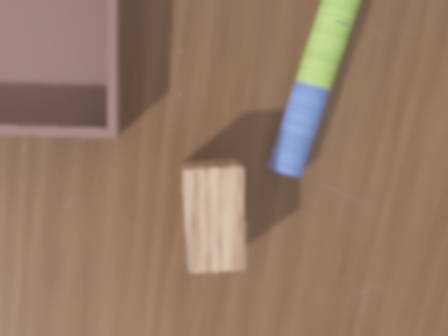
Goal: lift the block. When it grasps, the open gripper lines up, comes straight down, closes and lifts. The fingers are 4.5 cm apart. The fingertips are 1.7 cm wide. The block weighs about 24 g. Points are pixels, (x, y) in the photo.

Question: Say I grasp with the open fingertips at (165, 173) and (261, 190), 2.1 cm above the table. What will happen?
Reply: It's held firmly, and lifts cleanly.
